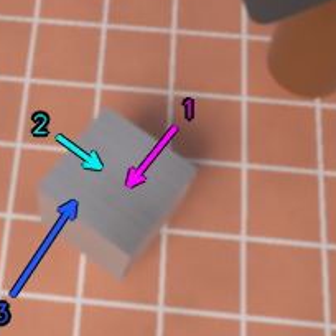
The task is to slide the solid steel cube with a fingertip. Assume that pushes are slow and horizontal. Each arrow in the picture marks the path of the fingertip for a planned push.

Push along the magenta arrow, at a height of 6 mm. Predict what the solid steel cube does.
It slides along with almost no turn.
